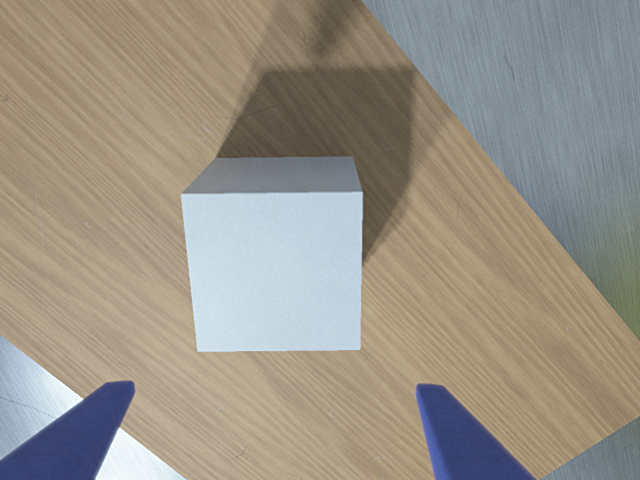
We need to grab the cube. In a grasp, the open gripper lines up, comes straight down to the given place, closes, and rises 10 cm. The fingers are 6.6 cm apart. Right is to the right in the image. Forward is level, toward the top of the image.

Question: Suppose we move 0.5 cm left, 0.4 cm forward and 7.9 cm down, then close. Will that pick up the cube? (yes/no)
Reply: yes

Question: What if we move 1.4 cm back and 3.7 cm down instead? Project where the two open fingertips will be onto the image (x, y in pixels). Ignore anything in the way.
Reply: (179, 354) and (393, 356)

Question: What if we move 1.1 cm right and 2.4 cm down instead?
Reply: (202, 335) and (440, 337)

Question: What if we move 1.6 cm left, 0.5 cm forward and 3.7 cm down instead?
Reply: (120, 298) and (342, 300)

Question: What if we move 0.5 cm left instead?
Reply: (111, 387) and (392, 390)

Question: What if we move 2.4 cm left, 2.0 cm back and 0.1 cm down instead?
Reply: (49, 450) and (313, 452)

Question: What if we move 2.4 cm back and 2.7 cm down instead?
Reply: (172, 400) and (394, 402)
